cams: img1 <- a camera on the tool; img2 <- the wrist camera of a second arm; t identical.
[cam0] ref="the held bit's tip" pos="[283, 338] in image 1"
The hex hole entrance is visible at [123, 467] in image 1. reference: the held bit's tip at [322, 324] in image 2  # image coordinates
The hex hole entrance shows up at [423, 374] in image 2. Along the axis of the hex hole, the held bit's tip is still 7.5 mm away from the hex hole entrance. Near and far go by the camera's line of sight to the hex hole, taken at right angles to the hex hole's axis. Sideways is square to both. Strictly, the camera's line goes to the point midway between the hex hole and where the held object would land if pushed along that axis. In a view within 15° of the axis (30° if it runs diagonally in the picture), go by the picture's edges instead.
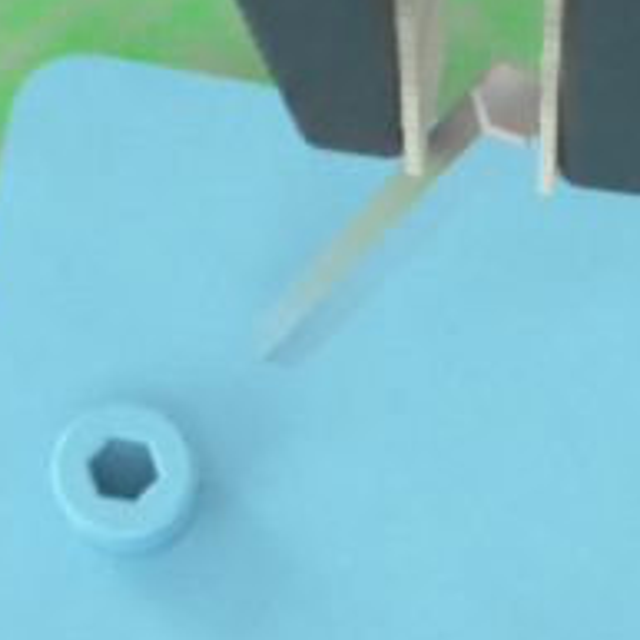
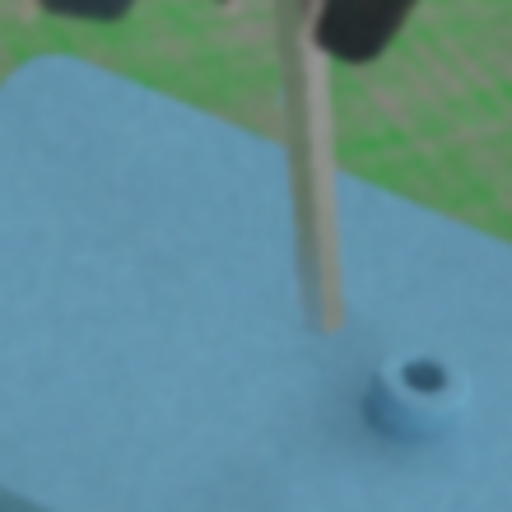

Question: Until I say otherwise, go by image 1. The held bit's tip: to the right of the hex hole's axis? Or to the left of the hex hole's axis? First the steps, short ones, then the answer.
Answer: Tip at [283, 338], hex hole at [123, 467]
Gap along the axis ≈ 7.5 mm
Pushed straight in, it lands at [284, 384]
Its miss has a component of 169.9 px right
Scale that way ≈ 15.26 px/mm
Offset = 169.9 / 15.26 = 11.1 mm
=> Right
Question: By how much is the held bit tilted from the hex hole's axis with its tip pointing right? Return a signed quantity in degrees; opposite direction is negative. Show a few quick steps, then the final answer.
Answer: Tip at [283, 338]
30 mm back along its center line: [455, 160]
If it were straight, that would be at [274, 93]
The difference has a component of 172.9 px right
At about 19.48 px/mm, that's 172.9 / 19.48 = 8.9 mm
Its top leans asin(8.9 / 30) = 17° that way, so its tip points left
=> -17
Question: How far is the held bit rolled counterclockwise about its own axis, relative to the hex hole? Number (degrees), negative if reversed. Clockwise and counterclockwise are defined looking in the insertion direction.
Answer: 0
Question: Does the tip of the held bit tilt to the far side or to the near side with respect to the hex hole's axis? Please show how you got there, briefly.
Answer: Tip at [283, 338]
30 mm back along its center line: [455, 160]
If it were straight, that would be at [274, 93]
The difference has a component of 67.6 px to the near side
At about 17.92 px/mm, that's 67.6 / 17.92 = 3.8 mm
Its top leans asin(3.8 / 30) = 7° that way, so its tip points to the far side
=> Far side
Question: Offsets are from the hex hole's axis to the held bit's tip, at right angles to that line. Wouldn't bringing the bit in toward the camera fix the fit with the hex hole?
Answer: Yes
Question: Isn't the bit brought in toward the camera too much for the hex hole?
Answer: No
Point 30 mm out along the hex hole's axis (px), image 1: [78, 263]
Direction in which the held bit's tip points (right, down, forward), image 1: [-0.38, 0.12, 0.92]
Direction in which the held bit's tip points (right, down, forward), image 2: [0.18, 0.77, 0.62]
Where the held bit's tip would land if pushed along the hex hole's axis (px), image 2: [304, 380]
